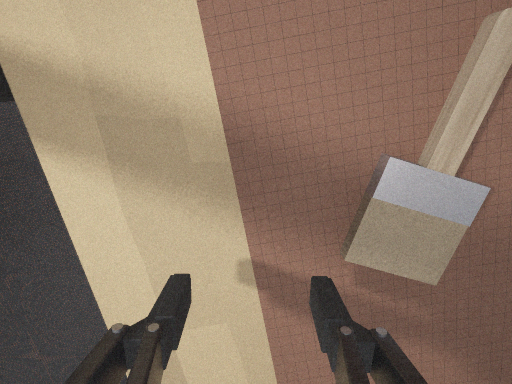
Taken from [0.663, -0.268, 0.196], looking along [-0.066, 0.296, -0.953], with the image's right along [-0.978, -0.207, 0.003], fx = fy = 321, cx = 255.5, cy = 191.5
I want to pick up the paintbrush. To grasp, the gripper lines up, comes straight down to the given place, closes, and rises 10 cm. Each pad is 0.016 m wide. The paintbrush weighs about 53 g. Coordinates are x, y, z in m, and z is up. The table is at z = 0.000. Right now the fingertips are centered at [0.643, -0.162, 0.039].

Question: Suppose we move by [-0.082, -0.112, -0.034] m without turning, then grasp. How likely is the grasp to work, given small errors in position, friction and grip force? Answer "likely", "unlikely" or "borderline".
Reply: likely
